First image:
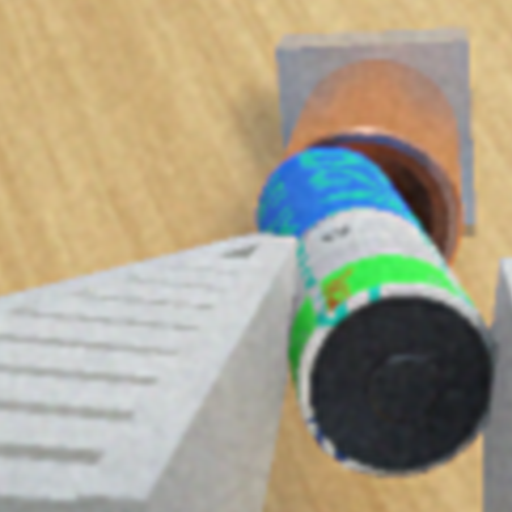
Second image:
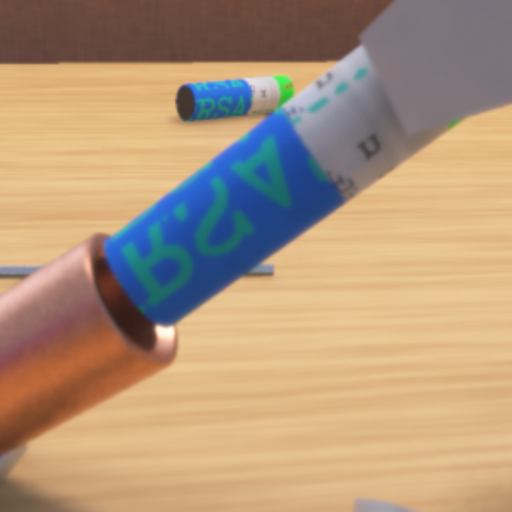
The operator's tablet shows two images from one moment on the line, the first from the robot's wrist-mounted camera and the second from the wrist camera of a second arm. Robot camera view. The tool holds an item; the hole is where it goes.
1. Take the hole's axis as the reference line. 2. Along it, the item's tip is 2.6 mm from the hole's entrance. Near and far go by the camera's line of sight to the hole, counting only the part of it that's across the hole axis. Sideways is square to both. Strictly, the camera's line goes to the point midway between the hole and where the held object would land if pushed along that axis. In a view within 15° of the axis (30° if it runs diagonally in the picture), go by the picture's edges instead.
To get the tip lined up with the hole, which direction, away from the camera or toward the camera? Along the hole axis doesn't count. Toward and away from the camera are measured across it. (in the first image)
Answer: away
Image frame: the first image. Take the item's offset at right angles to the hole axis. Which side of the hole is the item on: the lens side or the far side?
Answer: the lens side
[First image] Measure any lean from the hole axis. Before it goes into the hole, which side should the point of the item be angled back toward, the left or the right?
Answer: It should be angled back toward the right.
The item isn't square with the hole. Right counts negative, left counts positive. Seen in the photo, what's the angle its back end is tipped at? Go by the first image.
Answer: -9°
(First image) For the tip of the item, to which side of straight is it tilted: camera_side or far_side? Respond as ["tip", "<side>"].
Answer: ["tip", "far_side"]
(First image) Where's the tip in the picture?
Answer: (326, 214)
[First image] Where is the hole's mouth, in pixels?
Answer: (364, 224)
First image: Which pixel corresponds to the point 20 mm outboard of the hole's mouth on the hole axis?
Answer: (353, 293)
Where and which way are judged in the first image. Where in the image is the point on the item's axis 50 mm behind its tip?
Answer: (402, 384)
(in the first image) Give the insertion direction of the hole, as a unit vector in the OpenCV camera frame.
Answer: [-0.05, -0.30, 0.95]
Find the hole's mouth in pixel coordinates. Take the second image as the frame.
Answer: (135, 298)
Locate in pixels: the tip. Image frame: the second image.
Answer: (135, 286)
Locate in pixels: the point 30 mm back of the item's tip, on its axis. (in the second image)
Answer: (328, 144)
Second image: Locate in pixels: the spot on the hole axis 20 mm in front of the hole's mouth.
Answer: (260, 225)
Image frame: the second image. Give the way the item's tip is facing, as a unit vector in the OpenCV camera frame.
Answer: [-0.78, 0.53, 0.33]
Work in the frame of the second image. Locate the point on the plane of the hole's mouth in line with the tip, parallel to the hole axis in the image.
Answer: (120, 295)
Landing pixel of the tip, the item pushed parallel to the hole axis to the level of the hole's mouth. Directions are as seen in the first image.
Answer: (328, 207)
